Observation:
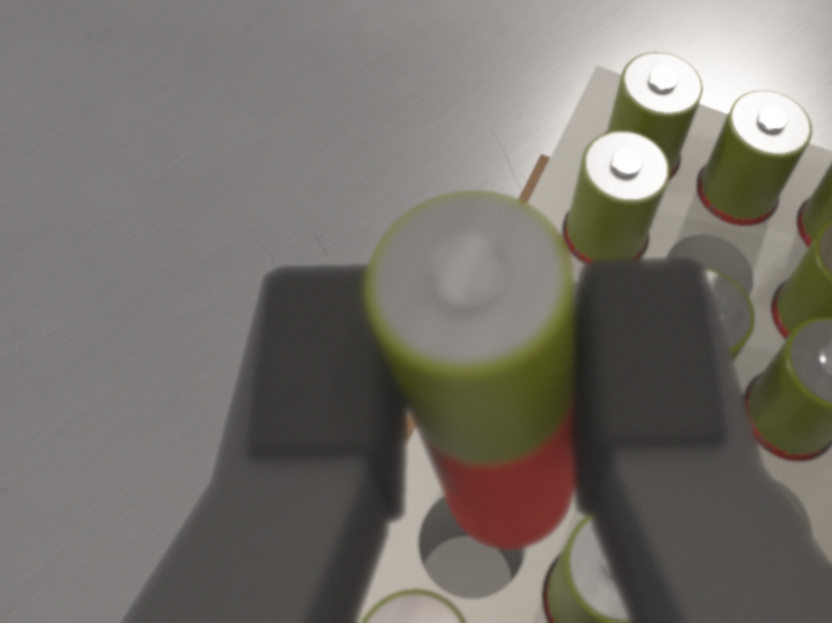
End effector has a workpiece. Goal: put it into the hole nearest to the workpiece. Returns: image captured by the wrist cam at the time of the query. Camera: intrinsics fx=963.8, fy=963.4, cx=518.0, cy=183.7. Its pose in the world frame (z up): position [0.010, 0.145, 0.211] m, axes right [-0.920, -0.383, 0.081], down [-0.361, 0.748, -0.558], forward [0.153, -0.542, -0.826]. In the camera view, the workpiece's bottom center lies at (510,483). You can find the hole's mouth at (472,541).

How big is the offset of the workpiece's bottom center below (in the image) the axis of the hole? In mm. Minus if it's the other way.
3
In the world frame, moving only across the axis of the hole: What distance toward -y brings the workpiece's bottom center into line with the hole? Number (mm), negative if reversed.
2
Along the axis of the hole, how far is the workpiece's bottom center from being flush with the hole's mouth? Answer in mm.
Unclear when looking along the axis: probably 24 to 40 mm. A side view would help.
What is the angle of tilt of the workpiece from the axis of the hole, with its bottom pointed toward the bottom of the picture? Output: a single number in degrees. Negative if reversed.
-1
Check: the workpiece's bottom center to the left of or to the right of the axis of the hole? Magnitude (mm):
right, 3 mm
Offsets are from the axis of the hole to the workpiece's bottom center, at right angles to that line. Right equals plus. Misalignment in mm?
3 mm
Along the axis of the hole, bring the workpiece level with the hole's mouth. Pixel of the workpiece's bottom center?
(490,562)
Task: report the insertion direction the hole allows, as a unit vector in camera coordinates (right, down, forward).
[-0.08, 0.56, 0.83]
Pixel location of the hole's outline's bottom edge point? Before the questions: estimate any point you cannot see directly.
(471,598)
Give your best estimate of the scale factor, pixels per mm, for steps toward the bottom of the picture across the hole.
7.1
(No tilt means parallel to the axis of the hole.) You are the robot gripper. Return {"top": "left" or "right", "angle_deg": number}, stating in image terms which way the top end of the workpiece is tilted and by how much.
{"top": "left", "angle_deg": 8}
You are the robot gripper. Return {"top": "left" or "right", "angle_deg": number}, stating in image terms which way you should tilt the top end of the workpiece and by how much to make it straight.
{"top": "right", "angle_deg": 8}
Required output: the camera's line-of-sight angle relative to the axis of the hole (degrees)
14°
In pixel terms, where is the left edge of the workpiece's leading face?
(446,484)
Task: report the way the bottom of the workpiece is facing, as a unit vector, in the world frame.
[-0.12, -0.06, -0.99]
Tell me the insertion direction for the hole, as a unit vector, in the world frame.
[0.00, 0.00, -1.00]
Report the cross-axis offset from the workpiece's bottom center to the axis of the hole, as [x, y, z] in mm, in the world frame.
[3.6, -1.6, 0.0]
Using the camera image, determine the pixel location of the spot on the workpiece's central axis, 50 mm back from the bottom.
(468,275)
